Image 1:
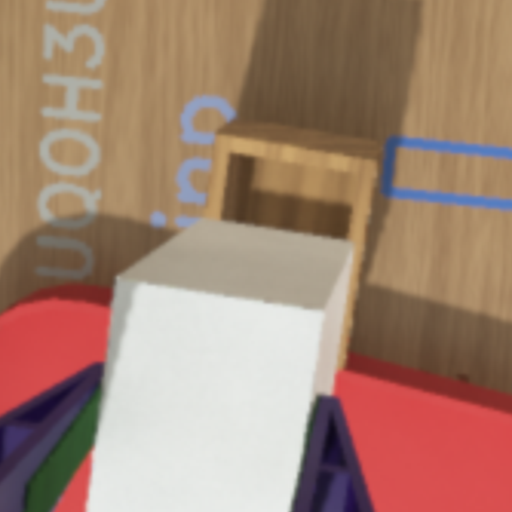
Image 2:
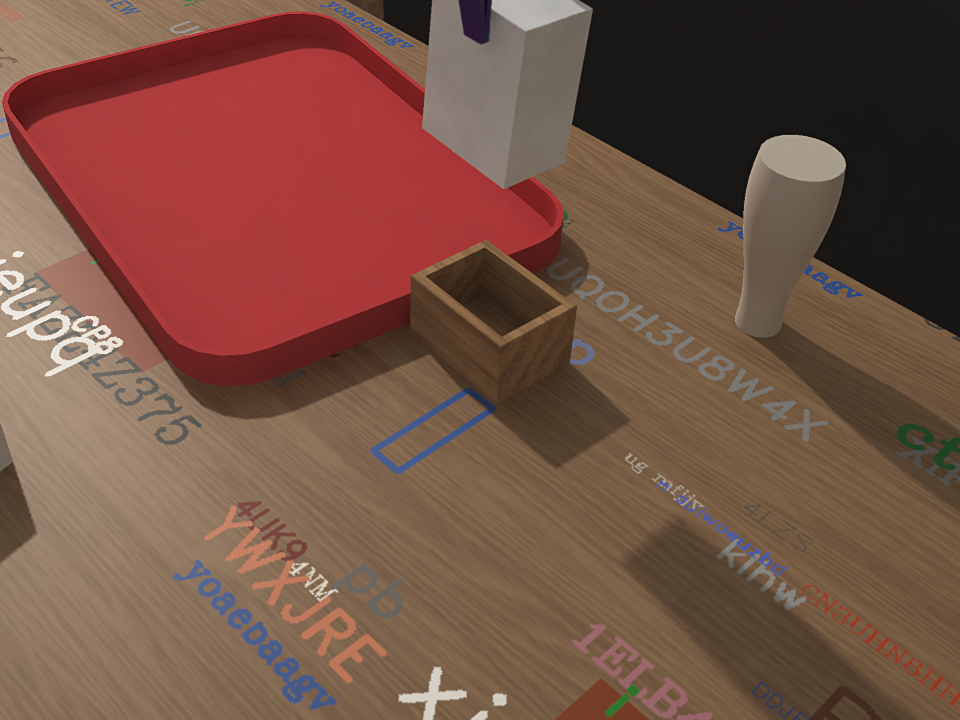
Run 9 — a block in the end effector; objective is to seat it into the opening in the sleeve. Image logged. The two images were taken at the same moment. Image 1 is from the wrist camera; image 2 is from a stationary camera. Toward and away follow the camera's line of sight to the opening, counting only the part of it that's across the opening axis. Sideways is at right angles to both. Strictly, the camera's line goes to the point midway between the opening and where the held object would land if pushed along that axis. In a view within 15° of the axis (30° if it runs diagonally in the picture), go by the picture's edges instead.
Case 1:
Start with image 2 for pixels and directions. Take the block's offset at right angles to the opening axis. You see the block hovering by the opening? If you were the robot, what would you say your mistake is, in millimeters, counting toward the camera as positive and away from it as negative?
+3 mm

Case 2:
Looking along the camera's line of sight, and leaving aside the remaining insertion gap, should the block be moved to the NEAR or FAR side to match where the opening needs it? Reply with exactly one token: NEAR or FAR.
FAR

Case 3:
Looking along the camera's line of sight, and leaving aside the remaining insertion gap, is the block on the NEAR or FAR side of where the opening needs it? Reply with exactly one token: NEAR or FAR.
NEAR

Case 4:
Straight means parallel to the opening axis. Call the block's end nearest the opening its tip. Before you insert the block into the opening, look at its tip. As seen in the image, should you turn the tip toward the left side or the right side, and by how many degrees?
The right side, 4 degrees

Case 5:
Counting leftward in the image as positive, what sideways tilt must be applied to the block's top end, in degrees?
4°

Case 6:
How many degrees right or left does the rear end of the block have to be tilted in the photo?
4° left.

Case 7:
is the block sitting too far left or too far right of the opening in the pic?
too far left

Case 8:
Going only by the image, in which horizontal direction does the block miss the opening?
Leftward
